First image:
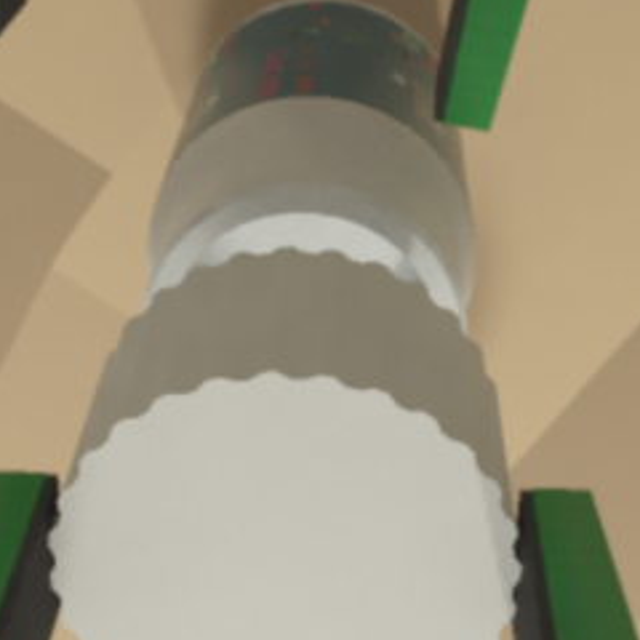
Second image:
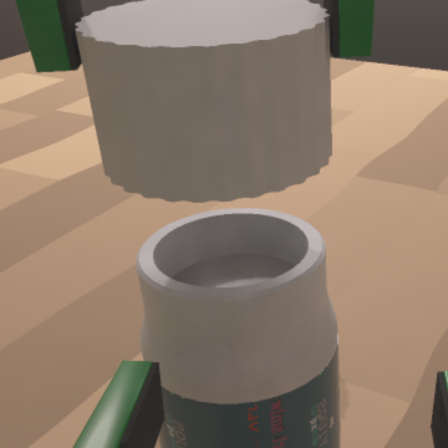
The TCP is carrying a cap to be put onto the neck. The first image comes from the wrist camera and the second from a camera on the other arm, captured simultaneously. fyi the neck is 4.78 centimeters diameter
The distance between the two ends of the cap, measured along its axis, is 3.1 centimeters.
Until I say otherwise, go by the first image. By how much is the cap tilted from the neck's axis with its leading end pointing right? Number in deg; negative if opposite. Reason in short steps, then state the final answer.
Leading end at (298, 429)
30 mm back along its center line: (285, 570)
If it were straight, that would be at (284, 570)
The difference has a component of 0.7 px right
At about 8.82 px/mm, that's 0.7 / 8.82 = 0.1 mm
Its back end leans asin(0.1 / 30) = 0° that way
Answer: 0
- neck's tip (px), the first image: (303, 336)
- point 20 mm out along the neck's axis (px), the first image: (296, 407)
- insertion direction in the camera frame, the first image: [0.01, -0.48, 0.88]
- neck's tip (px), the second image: (231, 247)
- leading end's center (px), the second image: (219, 155)
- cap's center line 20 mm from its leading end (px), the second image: (210, 69)
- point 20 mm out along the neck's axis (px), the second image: (223, 173)
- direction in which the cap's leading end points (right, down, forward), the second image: [0.02, 0.84, 0.54]
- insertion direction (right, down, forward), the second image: [0.01, 0.84, 0.54]
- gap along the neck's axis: 24.4 mm
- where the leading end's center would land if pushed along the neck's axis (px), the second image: (229, 246)
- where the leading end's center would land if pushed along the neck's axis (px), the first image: (306, 340)
